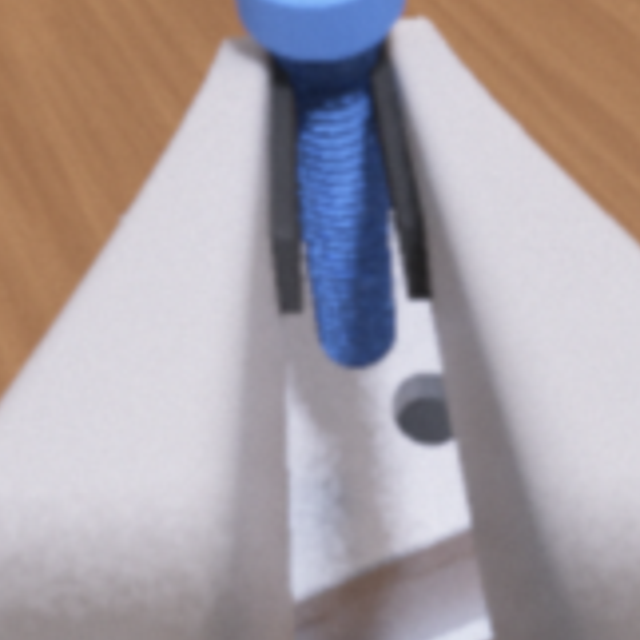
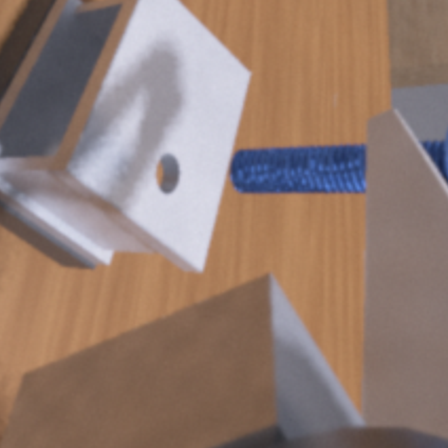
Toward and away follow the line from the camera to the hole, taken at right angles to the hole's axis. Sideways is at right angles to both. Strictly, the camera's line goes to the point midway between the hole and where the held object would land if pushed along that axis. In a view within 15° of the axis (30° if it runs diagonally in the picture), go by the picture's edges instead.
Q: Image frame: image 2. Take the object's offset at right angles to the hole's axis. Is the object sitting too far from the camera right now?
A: No
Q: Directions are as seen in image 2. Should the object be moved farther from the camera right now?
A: Yes
